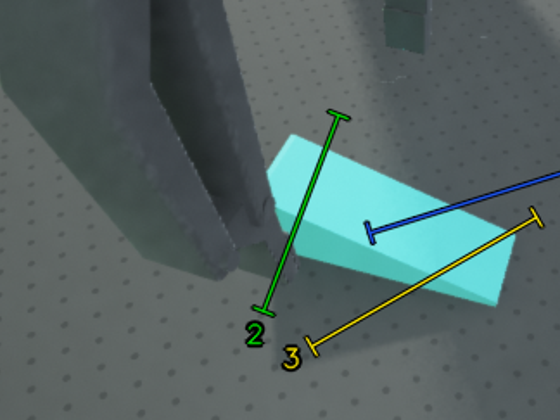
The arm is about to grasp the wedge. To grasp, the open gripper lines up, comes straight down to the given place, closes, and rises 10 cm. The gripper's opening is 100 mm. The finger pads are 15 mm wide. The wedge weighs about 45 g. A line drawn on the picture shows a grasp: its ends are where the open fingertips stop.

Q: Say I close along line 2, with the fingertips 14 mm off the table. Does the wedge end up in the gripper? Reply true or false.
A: true
